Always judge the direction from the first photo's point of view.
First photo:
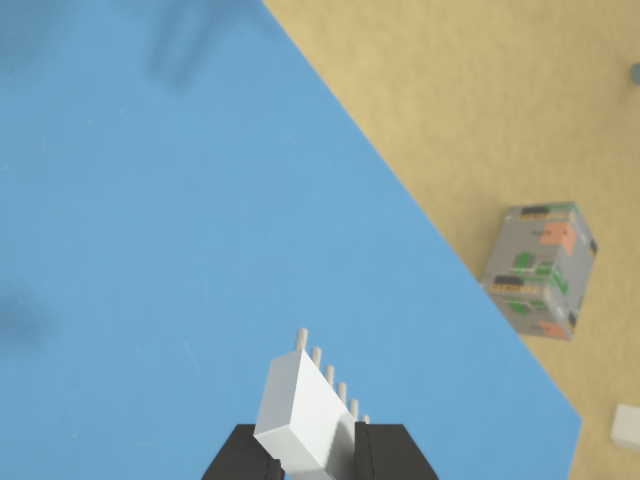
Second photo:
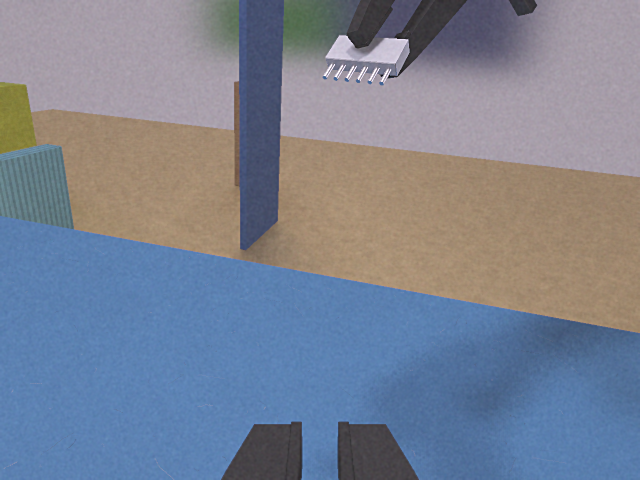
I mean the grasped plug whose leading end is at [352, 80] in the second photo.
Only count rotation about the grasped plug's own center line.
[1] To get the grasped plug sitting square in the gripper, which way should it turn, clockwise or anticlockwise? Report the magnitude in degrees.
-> 29 degrees clockwise

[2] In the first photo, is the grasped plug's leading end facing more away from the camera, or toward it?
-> away

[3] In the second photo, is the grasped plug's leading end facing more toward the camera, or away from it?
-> toward
